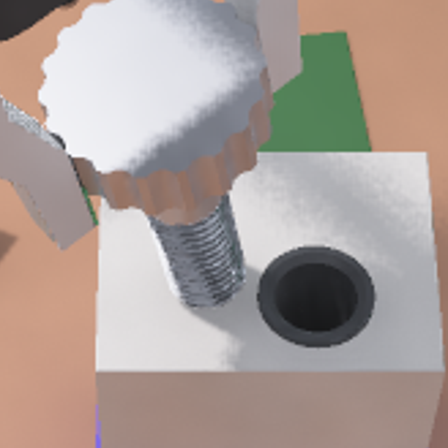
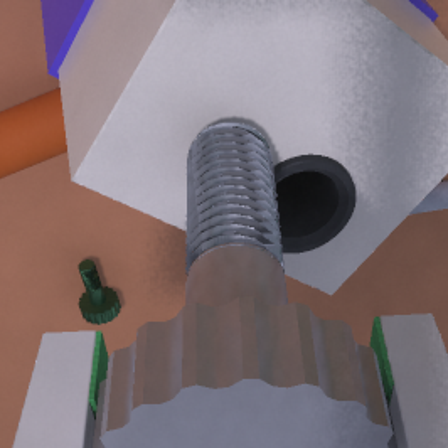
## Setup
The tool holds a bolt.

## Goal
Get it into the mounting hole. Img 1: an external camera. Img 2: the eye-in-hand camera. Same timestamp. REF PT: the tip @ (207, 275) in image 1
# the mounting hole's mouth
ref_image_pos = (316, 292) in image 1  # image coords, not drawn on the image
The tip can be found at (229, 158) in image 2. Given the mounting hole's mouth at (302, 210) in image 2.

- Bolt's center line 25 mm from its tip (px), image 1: (193, 226)
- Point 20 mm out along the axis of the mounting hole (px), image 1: (321, 247)
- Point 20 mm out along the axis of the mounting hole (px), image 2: (324, 260)
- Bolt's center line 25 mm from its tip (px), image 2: (233, 225)
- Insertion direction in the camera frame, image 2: [-0.21, -0.77, 0.60]
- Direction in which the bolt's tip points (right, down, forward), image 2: [-0.04, -0.78, 0.62]
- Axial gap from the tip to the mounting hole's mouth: 1.7 mm
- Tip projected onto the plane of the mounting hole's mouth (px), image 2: (228, 153)
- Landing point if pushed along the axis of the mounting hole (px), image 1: (207, 279)

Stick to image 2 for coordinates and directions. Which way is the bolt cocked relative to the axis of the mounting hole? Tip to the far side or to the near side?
Far side

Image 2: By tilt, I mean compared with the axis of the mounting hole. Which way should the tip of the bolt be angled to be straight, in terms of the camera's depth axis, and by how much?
Toward the camera, 3.8°

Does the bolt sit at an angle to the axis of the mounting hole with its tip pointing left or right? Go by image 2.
Right

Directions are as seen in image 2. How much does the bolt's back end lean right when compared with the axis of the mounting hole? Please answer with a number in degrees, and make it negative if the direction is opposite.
-9.1

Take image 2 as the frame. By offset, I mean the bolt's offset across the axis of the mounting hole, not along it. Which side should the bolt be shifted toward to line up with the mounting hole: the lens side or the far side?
the far side

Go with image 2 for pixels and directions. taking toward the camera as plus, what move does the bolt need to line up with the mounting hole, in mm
-24.5 mm

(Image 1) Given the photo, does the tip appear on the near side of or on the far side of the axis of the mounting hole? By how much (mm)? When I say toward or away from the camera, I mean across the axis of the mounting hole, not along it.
2.0 mm to the far side

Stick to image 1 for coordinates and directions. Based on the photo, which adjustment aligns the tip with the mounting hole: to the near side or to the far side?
Near side
